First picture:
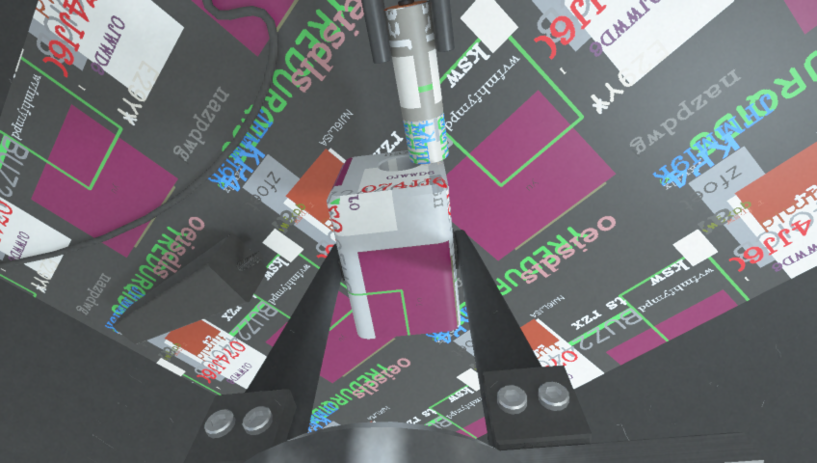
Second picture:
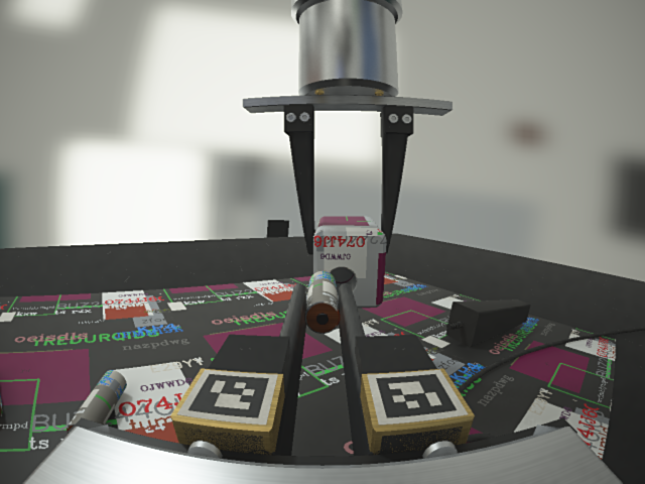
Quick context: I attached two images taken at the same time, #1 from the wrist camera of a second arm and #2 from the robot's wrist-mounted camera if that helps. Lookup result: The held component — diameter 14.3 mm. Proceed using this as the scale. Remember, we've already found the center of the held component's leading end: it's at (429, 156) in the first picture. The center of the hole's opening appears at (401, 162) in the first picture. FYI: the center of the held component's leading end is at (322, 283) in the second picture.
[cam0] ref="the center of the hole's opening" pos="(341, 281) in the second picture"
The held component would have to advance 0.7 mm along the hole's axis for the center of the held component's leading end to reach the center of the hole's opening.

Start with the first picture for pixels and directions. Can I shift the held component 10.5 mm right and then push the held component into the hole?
Not yet. That move goes the wrong way. Swing the held component's rear end 2 degrees right and 4 degrees away from the camera, pivoting on its tip. Shift the held component 10.5 mm left. Then push it straight in.

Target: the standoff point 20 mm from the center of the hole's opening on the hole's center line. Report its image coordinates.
(393, 107)

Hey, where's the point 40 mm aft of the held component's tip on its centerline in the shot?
(411, 39)

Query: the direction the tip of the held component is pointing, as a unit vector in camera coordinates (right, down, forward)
[0.16, 0.84, 0.51]

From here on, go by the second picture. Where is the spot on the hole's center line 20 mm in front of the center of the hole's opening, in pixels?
(342, 295)

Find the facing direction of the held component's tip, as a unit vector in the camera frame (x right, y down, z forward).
[0.00, -0.15, 0.99]

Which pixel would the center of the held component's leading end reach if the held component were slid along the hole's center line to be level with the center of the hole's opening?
(322, 282)

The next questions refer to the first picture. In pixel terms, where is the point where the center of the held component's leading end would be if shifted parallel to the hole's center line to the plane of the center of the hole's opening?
(429, 158)
